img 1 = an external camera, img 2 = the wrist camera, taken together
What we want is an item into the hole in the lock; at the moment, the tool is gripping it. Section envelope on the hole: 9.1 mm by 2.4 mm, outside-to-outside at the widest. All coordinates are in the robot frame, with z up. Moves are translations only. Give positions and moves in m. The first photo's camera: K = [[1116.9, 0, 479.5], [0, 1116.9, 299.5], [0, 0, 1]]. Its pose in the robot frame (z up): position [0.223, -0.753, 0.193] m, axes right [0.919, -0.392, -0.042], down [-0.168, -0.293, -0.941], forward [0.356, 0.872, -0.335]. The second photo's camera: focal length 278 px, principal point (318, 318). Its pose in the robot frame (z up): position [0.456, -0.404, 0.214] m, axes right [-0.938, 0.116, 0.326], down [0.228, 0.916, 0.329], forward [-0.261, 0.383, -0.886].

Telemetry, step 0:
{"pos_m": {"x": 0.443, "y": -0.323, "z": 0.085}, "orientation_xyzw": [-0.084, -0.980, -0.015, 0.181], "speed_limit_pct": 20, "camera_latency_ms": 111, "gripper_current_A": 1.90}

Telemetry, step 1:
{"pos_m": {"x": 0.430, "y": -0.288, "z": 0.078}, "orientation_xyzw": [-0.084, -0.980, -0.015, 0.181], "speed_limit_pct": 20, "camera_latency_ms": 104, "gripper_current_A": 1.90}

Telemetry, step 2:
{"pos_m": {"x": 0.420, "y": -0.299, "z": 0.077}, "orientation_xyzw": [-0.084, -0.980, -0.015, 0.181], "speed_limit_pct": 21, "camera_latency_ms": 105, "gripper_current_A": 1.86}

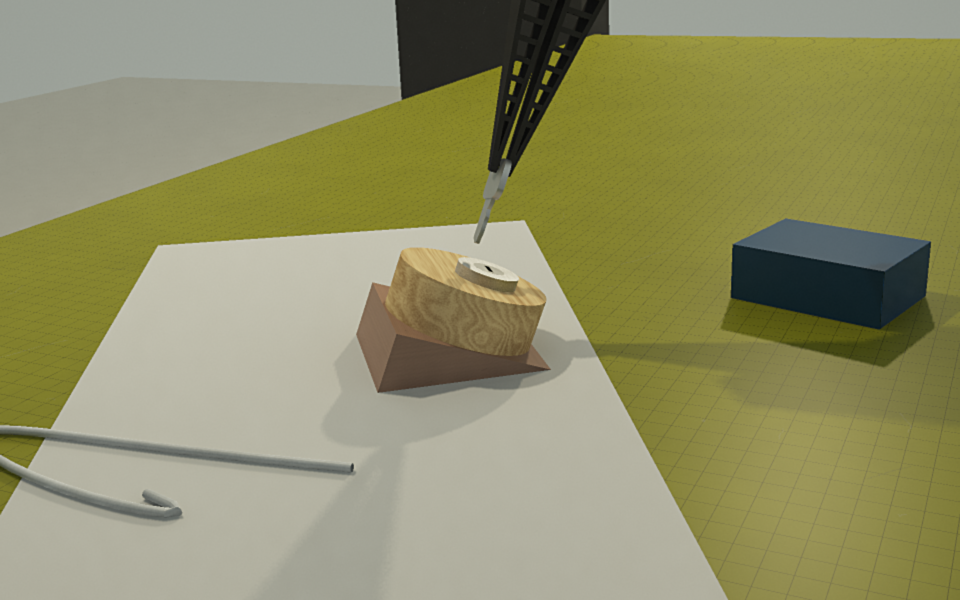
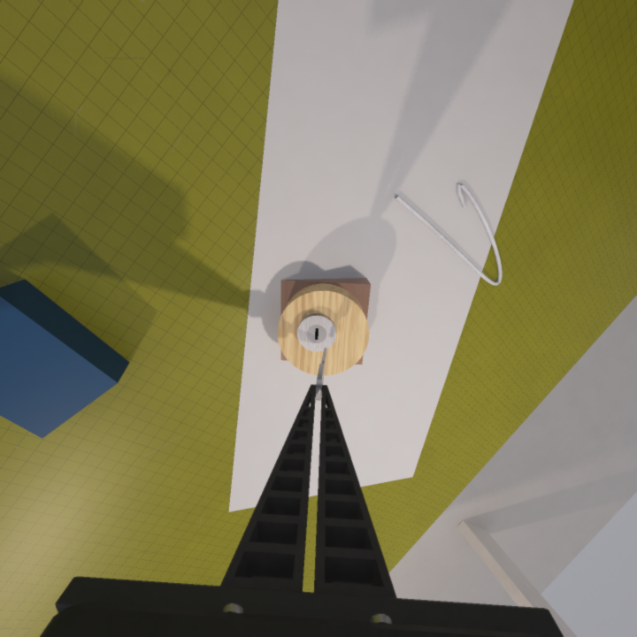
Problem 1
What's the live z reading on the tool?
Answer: 0.077 m

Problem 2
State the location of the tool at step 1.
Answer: {"x": 0.430, "y": -0.288, "z": 0.078}

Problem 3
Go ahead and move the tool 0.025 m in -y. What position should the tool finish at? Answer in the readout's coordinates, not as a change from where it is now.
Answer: {"x": 0.420, "y": -0.324, "z": 0.077}
